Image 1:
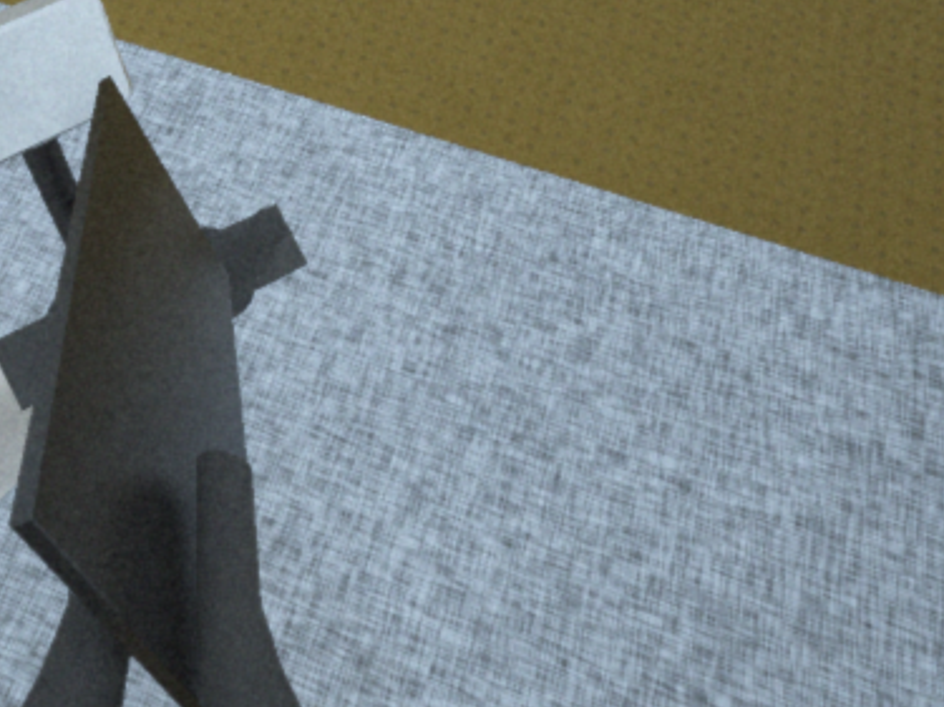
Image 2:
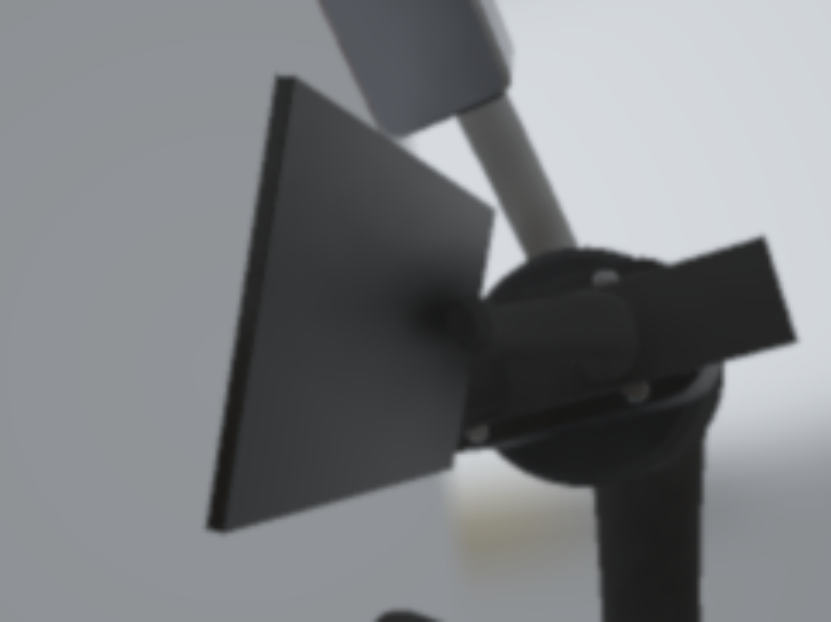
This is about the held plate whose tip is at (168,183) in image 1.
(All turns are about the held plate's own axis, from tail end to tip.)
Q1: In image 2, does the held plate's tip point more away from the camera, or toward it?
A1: toward
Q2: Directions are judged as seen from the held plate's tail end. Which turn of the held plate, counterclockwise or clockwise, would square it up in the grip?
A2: clockwise
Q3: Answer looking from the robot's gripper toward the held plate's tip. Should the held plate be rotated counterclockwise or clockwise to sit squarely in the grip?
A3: clockwise
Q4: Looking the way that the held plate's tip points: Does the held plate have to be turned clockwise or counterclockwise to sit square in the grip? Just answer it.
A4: clockwise
